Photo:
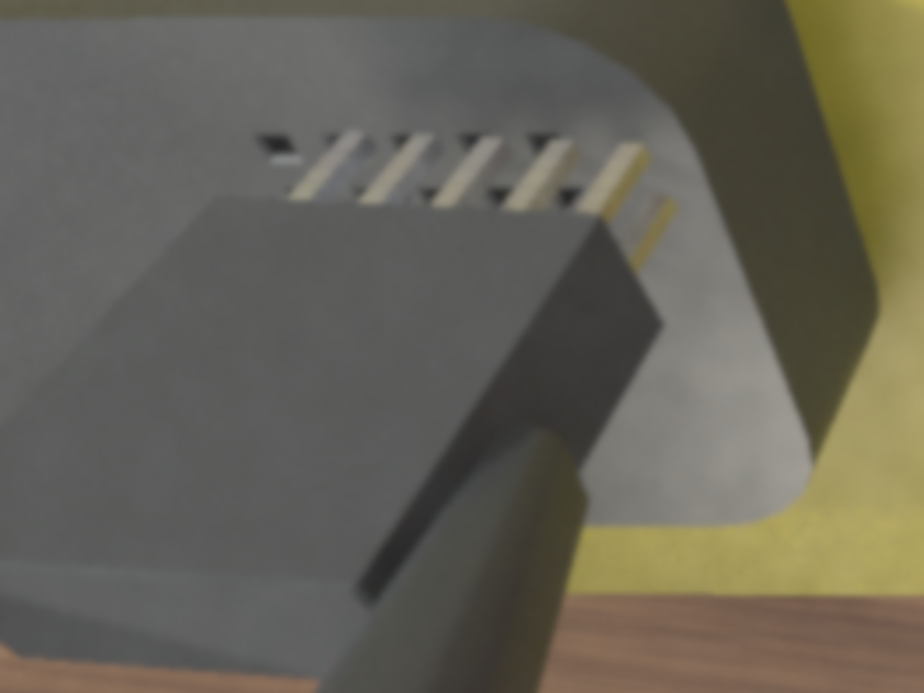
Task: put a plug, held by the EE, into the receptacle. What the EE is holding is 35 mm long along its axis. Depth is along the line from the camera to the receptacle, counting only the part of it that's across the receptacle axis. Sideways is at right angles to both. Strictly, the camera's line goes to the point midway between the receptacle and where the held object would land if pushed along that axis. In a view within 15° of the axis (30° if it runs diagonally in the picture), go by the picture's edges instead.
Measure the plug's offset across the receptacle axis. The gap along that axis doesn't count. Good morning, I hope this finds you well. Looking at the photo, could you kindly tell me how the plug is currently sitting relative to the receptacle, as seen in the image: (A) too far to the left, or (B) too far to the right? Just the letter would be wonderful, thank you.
B
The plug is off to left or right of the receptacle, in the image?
Right
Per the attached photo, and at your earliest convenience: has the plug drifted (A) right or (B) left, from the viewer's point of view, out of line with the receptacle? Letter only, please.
A
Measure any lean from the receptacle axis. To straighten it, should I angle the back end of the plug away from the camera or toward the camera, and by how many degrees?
Toward the camera, 7 degrees
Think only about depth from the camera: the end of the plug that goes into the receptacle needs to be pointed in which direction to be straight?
Away from the camera
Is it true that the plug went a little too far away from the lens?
No
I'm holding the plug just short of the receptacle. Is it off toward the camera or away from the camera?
It's off toward the camera.
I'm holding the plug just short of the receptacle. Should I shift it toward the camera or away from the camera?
I should shift it away from the camera.
